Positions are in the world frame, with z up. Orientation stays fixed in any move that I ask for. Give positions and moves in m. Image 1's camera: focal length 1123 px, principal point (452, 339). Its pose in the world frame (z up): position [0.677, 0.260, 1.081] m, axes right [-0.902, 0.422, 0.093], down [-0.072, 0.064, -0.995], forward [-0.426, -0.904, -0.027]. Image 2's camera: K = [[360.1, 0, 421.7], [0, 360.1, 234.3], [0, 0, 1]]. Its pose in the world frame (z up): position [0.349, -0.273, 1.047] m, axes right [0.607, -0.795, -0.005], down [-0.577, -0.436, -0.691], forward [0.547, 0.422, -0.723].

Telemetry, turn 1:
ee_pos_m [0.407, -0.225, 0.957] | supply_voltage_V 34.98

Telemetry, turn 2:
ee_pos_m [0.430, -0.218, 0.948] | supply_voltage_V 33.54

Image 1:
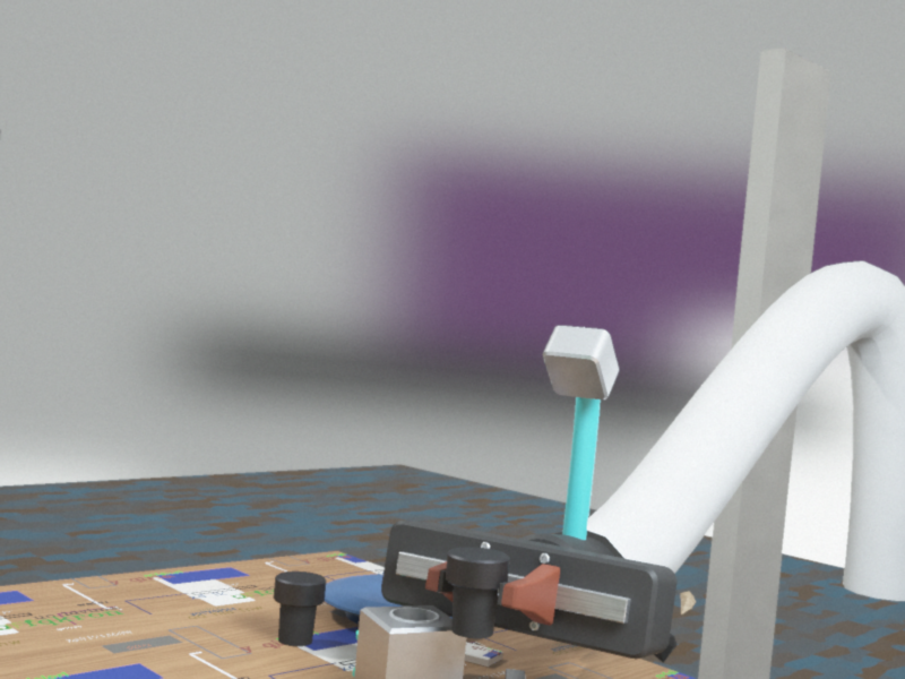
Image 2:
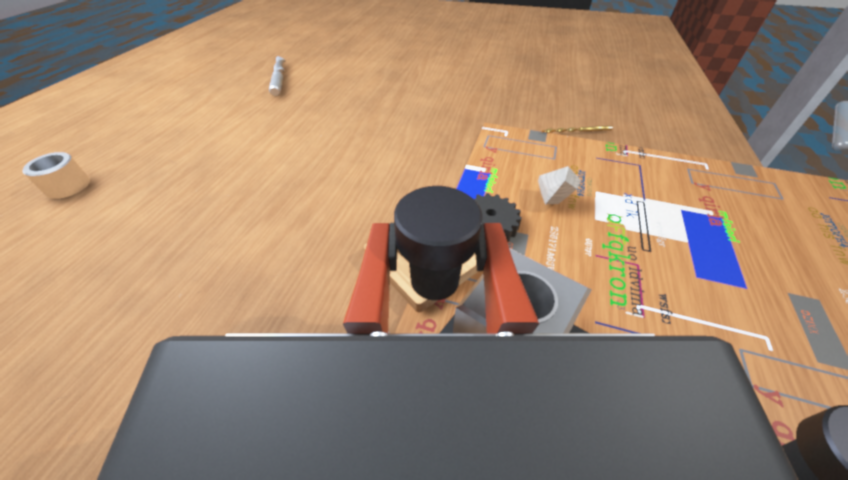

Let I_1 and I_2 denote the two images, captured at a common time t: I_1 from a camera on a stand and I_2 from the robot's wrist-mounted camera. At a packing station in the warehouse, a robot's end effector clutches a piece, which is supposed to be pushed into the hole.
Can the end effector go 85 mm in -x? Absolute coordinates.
[0.345, -0.218, 0.948]

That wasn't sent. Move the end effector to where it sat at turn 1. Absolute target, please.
[0.407, -0.225, 0.957]

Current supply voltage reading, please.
33.54 V
